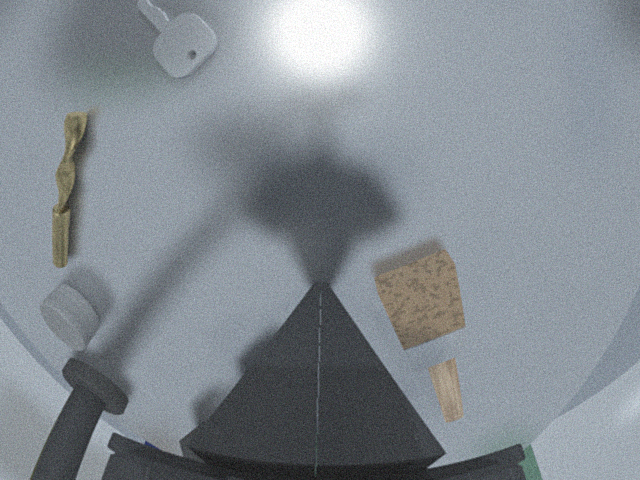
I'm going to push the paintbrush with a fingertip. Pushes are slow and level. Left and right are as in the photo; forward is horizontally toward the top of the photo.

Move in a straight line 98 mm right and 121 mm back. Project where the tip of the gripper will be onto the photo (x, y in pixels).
[438, 401]

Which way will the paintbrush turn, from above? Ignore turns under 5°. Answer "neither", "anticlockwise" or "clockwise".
neither

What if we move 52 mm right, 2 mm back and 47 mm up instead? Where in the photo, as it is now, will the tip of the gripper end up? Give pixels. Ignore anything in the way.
[456, 376]

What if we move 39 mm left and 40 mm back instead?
[253, 345]
